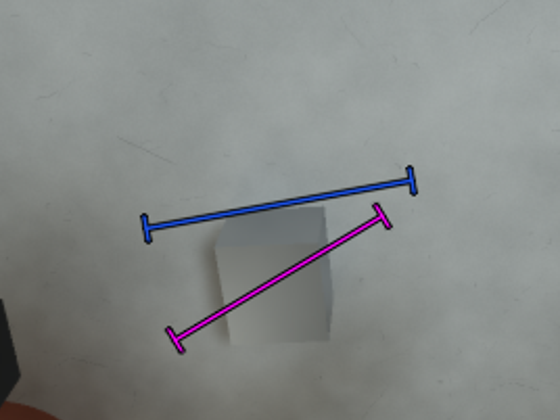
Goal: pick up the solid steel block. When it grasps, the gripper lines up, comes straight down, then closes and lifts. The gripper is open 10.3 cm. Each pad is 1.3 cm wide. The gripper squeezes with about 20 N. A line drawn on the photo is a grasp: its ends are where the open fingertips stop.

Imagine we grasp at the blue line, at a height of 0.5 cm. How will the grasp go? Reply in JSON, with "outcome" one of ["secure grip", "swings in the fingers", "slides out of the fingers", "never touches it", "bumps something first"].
{"outcome": "slides out of the fingers"}
